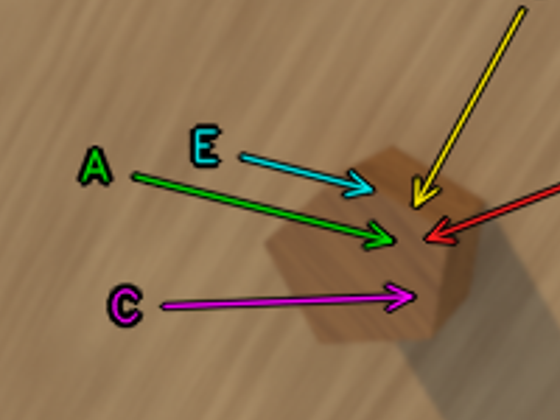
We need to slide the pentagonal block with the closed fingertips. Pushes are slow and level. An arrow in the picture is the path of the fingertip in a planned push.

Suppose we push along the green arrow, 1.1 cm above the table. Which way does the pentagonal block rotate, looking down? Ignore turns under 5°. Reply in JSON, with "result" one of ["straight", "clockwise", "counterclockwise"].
{"result": "straight"}
